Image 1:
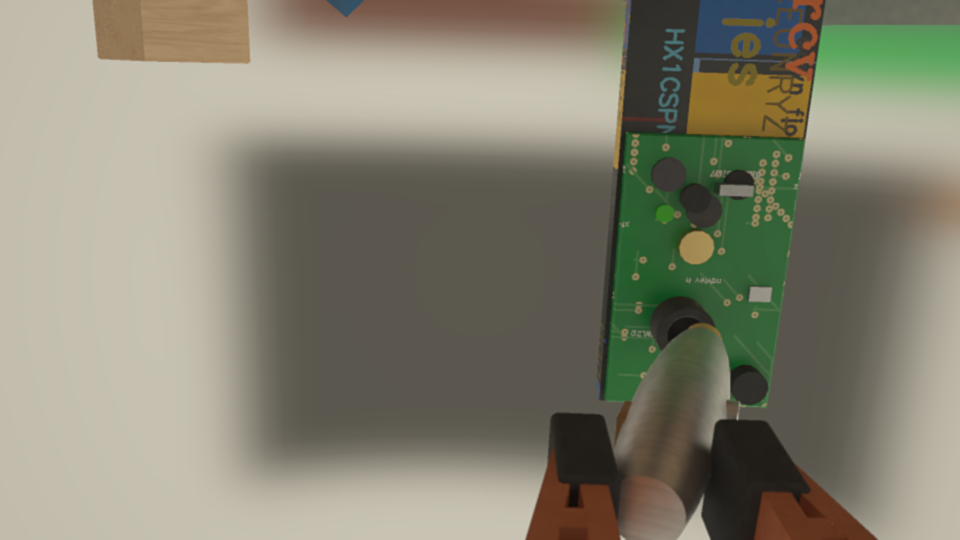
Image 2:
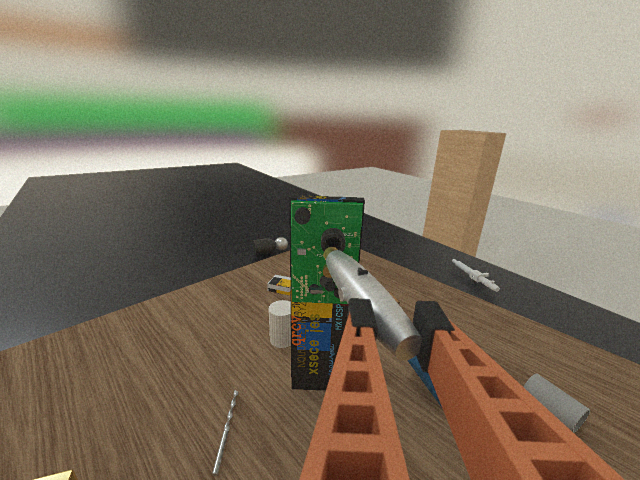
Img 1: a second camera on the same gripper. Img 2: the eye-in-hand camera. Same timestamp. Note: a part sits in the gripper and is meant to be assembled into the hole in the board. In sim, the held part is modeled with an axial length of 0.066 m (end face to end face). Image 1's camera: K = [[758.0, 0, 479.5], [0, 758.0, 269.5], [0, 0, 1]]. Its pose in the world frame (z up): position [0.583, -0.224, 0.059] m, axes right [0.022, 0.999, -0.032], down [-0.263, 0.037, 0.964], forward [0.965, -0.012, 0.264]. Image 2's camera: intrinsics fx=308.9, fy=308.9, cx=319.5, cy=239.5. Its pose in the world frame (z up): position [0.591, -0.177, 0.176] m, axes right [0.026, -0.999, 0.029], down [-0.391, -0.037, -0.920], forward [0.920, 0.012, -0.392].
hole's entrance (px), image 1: [686, 335]
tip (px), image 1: [702, 340]
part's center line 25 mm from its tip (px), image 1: [687, 386]
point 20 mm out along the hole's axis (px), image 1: [713, 373]
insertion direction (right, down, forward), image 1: [0.02, -0.26, 0.96]
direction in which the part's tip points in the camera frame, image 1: [0.37, -0.23, 0.90]
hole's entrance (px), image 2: [333, 244]
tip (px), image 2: [330, 253]
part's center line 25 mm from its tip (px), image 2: [351, 279]
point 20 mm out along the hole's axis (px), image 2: [333, 263]
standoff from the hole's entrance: 7 mm
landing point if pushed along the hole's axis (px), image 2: [330, 247]
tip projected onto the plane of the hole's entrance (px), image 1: [694, 328]
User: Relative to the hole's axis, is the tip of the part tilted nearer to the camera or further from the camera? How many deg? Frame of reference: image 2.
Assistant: nearer, 1.8°
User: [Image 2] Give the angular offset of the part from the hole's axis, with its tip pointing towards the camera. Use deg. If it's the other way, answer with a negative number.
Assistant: 1.8
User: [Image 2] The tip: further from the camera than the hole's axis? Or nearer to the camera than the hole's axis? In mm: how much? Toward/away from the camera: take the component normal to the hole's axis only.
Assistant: further, 1 mm
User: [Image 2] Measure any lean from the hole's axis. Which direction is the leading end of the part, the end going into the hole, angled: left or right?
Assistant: left
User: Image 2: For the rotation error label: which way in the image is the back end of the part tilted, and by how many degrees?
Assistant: Right, 20.4°
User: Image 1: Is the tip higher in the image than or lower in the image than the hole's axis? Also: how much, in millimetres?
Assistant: higher, 2 mm
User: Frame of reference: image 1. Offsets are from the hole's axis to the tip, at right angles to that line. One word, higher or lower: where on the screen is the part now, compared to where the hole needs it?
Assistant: higher
